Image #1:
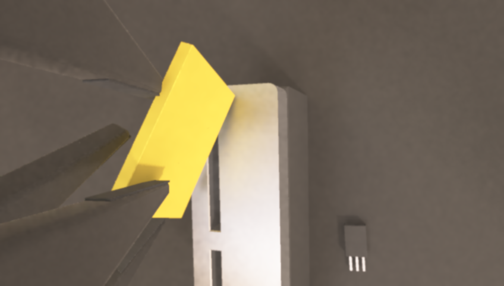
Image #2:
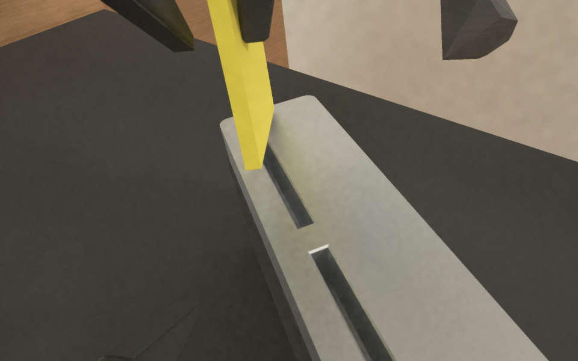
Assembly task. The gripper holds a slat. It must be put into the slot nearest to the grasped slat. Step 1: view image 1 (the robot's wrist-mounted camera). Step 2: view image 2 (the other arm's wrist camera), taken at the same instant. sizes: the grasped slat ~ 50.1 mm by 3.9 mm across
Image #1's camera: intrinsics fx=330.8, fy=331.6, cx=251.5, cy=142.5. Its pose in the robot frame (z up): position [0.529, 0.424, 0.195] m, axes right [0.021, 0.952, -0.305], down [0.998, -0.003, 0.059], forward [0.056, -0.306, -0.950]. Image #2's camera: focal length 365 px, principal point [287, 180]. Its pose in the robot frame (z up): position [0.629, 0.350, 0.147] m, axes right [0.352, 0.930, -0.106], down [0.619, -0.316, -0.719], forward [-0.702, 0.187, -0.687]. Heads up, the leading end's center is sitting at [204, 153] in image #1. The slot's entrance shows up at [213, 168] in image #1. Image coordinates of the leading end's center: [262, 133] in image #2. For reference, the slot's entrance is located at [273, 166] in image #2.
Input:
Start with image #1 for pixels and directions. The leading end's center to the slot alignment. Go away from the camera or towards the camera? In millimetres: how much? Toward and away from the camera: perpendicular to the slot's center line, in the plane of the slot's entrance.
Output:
2 mm away
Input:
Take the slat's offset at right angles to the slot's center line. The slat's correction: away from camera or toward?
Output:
Away from the camera.
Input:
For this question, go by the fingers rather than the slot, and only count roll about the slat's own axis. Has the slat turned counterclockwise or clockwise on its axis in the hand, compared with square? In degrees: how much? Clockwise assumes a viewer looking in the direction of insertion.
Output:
20.8 degrees clockwise
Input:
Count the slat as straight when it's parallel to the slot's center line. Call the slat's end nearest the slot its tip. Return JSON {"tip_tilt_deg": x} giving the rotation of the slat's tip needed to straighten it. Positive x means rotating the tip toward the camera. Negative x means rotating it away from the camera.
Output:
{"tip_tilt_deg": 7.1}
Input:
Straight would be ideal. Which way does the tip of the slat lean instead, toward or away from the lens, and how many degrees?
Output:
Away from the lens, 7.1°
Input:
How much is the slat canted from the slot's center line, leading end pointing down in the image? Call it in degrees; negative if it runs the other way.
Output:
14.8
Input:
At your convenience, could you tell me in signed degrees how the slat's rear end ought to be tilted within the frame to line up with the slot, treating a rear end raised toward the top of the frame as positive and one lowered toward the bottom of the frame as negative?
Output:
-14.8°
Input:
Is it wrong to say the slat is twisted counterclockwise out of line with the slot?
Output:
Yes
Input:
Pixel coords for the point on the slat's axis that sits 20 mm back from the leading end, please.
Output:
[180, 141]
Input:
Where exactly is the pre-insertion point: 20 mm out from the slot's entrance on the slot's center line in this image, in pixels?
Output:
[189, 176]
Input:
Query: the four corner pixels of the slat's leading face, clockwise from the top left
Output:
[226, 92], [235, 95], [181, 217], [172, 213]
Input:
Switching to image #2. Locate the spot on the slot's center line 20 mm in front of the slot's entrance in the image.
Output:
[263, 110]
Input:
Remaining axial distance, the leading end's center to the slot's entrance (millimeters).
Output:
8 mm
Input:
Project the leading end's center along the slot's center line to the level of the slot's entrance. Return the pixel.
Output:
[266, 153]
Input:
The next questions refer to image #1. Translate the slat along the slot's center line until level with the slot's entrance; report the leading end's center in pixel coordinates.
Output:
[212, 151]
